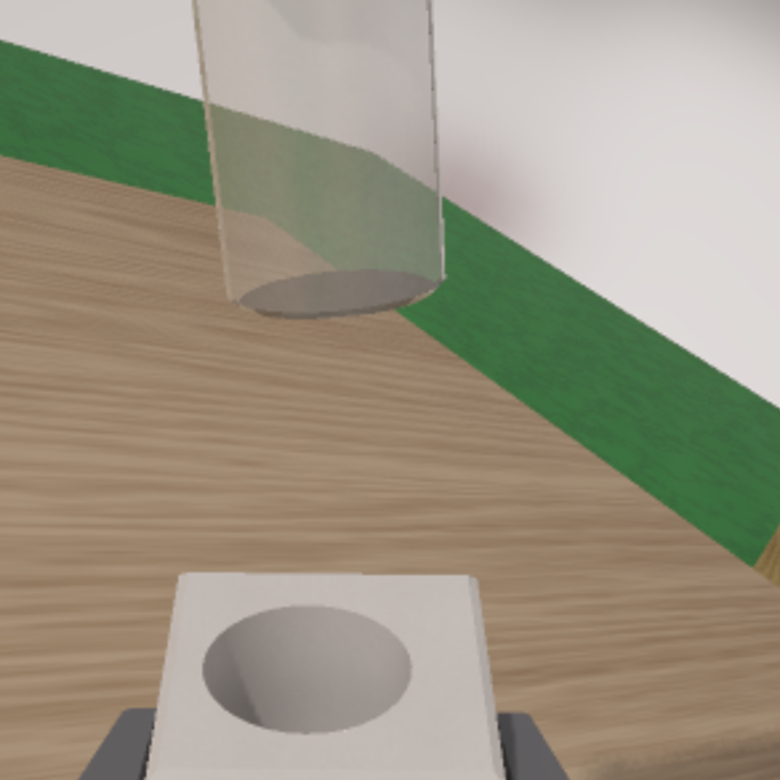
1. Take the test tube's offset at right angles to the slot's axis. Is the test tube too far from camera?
Yes
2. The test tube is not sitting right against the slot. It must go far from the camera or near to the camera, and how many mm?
Near to the camera, by 13.8 mm.
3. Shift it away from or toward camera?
Toward
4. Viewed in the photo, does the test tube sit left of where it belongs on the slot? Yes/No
No
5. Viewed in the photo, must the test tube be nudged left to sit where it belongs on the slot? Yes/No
Yes
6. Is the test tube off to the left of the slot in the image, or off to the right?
It's off to the right.
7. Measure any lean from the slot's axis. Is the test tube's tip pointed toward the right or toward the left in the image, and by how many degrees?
Toward the right, 5.5°
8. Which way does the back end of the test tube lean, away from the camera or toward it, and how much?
Away from the camera, 9.2 degrees.
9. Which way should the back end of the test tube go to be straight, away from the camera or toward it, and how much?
Toward the camera, 9.2 degrees.
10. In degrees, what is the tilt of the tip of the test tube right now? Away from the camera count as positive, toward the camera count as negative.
-9.2°
